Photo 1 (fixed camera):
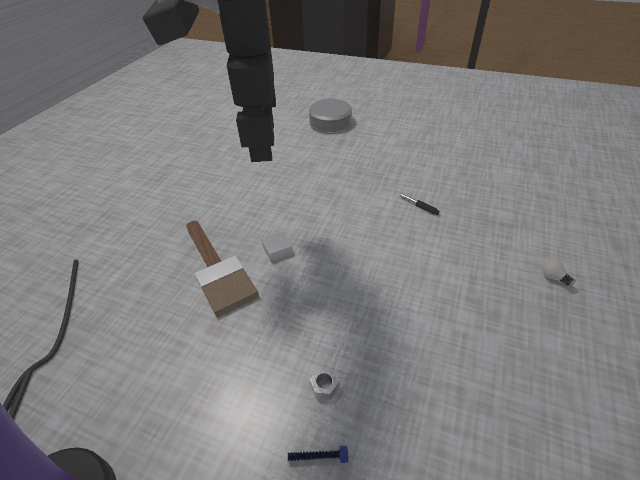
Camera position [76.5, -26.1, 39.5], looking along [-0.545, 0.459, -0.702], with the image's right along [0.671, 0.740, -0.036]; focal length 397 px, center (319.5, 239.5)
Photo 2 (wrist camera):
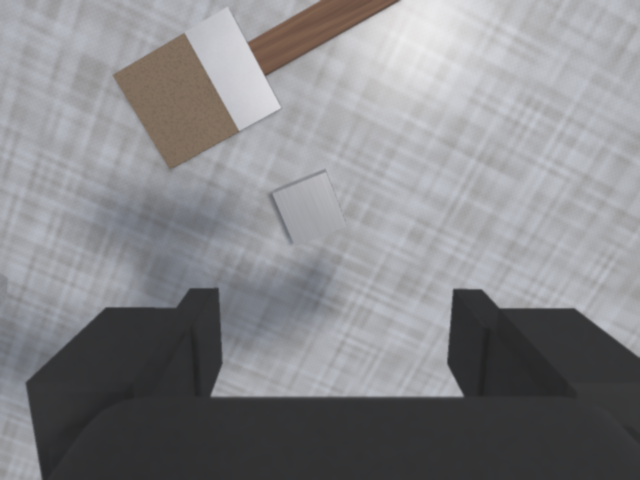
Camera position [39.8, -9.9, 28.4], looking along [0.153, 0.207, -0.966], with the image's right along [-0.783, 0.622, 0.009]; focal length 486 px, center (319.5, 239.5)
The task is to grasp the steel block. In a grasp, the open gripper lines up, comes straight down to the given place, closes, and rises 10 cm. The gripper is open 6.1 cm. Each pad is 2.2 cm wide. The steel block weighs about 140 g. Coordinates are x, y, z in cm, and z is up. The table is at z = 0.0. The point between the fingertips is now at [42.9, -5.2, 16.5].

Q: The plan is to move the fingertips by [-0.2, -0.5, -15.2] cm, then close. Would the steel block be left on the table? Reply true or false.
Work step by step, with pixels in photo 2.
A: Open fingertips: [268, 203] and [376, 203]
Their height above the table: 1.3 cm
Way in: clear.
The fingers overlap it by 0.4 cm from their tips.
Width at the pads: 3.8 cm
Once gripped, the pads press on it head-on.
Weight: about 140 g
Center of mass: [310, 207], 0.3 cm horizontally from the middle of where it's gripped
The pads can hold that.
Answer: false
